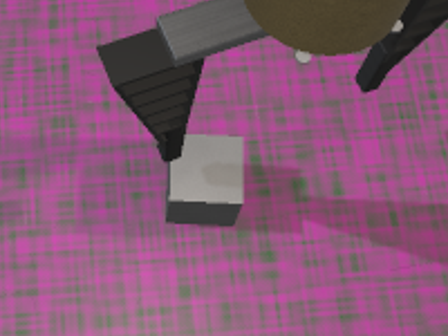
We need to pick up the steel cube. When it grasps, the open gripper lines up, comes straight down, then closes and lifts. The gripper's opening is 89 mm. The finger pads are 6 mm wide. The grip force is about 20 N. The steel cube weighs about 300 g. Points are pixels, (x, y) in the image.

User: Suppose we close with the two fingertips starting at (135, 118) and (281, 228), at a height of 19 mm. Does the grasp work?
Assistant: Yes.
